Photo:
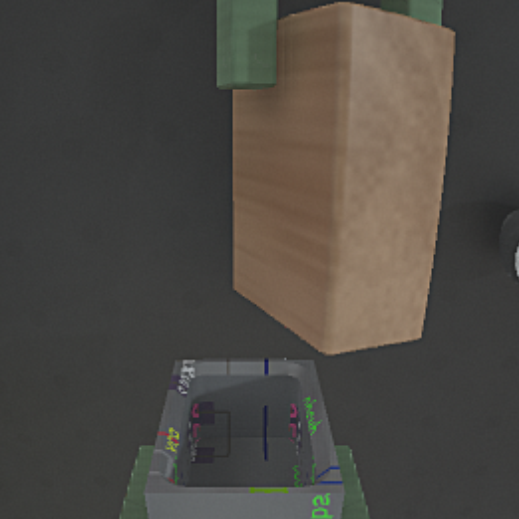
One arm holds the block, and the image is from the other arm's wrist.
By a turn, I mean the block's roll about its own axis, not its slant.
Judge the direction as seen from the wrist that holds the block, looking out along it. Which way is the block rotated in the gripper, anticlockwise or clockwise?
anticlockwise
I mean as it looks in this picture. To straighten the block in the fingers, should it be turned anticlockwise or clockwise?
clockwise
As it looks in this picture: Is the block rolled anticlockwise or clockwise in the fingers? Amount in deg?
8° anticlockwise
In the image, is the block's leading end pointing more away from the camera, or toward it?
away
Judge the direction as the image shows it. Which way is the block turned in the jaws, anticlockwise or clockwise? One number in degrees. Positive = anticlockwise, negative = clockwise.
+8
